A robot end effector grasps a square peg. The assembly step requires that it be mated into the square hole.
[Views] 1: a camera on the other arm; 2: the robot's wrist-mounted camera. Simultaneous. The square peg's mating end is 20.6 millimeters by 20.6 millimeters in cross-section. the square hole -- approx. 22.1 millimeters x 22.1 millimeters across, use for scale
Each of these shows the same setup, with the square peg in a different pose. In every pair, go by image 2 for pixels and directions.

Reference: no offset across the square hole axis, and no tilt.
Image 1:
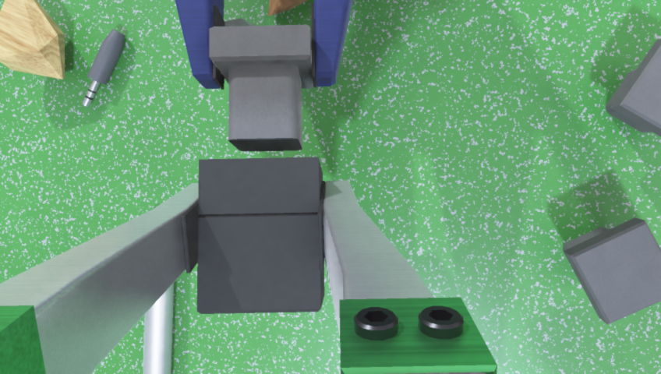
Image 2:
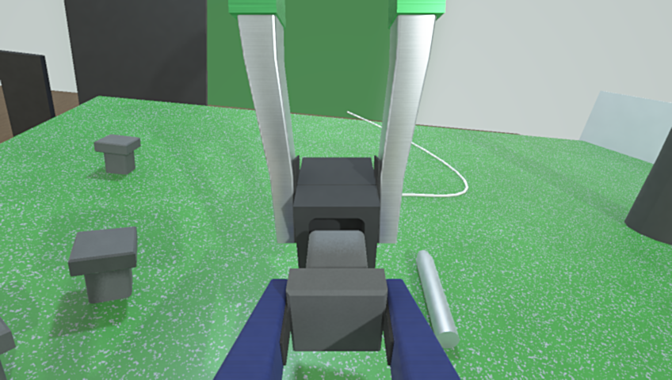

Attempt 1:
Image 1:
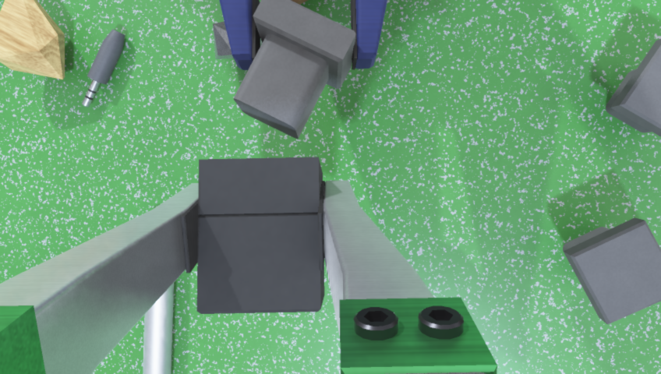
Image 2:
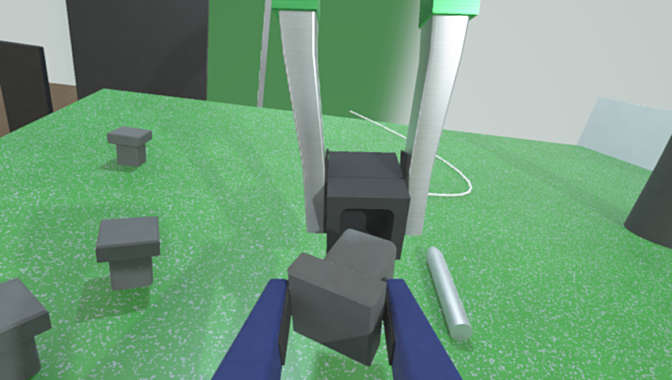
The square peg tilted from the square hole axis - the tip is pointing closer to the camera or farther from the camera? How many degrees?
5° farther

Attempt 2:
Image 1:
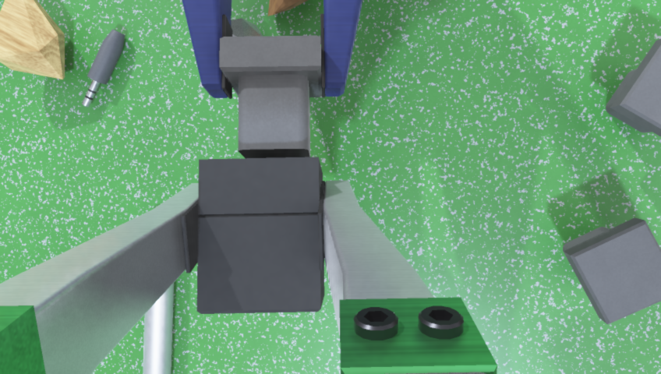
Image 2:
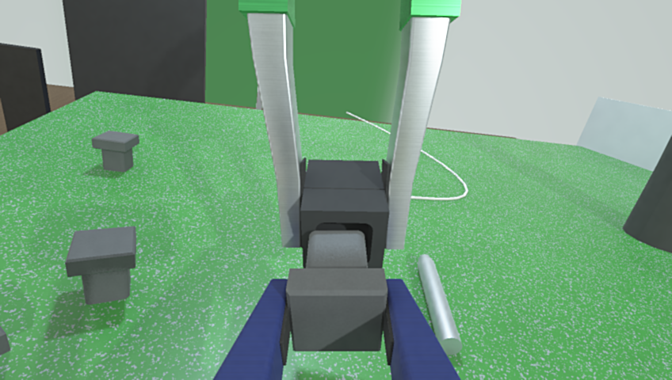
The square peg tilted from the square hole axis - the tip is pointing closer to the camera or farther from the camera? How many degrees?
0°

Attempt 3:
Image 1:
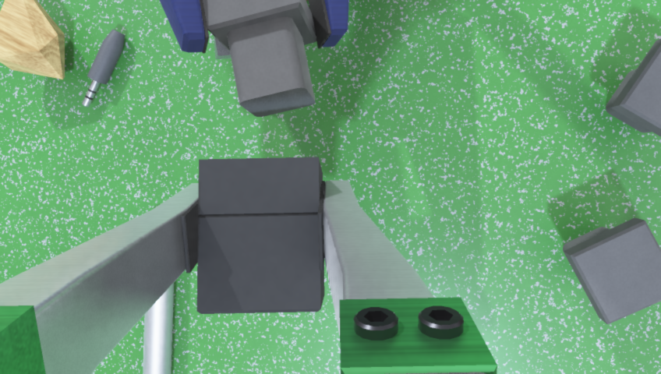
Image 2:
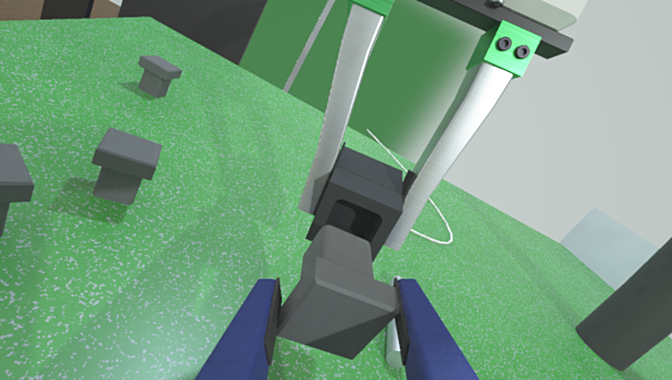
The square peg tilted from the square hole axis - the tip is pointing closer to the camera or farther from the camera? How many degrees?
2° closer
